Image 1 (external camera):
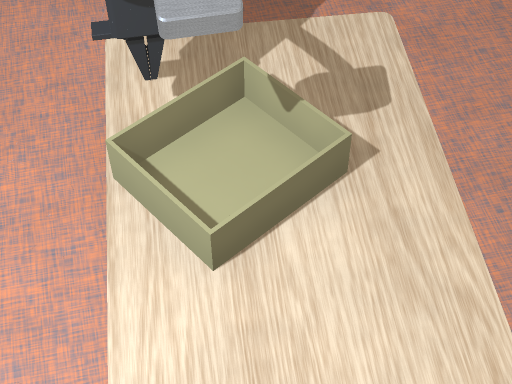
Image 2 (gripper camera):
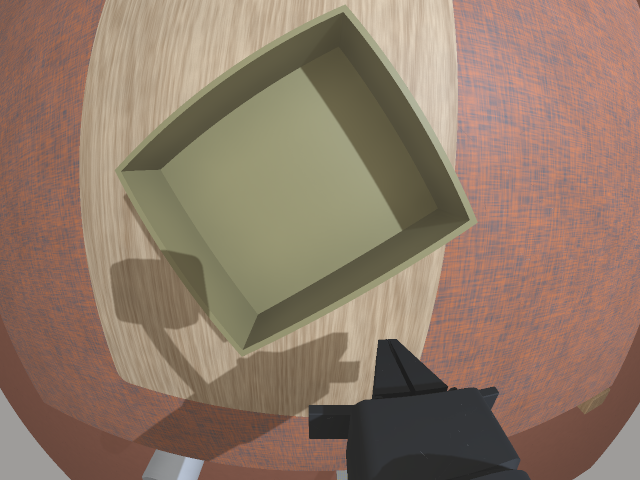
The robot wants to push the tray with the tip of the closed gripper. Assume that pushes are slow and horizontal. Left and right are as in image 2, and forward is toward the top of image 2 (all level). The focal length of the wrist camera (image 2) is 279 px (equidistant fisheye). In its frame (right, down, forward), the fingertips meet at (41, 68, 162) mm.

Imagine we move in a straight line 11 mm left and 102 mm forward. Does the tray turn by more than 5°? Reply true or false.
true

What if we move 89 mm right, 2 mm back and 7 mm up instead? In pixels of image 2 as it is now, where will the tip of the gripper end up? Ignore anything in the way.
(507, 342)

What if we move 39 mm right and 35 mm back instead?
(432, 382)

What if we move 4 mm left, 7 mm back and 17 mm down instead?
(375, 342)

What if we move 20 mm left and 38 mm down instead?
(349, 319)

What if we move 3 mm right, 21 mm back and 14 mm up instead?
(390, 386)
